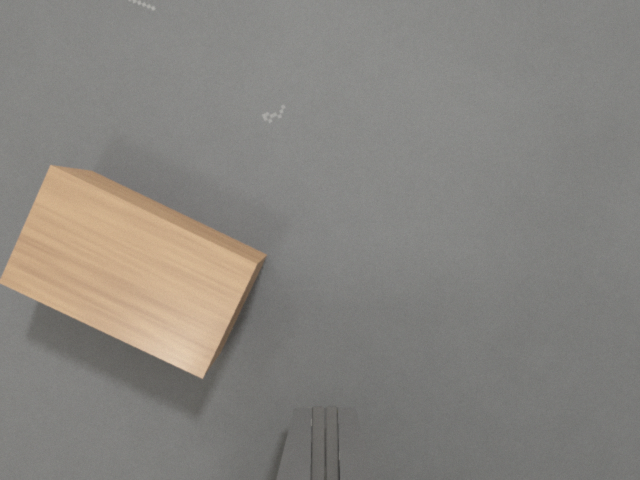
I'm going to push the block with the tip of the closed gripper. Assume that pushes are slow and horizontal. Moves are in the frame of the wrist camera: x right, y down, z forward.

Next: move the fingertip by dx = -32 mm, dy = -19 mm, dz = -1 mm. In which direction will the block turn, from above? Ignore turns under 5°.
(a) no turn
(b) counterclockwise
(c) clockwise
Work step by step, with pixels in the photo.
The push goes from (324, 417) to (161, 320).
In the photo, it goes mostly left.
The center of mass is at (143, 267).
The push's line passes below the center of mass.
Pushing left, below the center of mass, turns it clockwise.
Answer: c
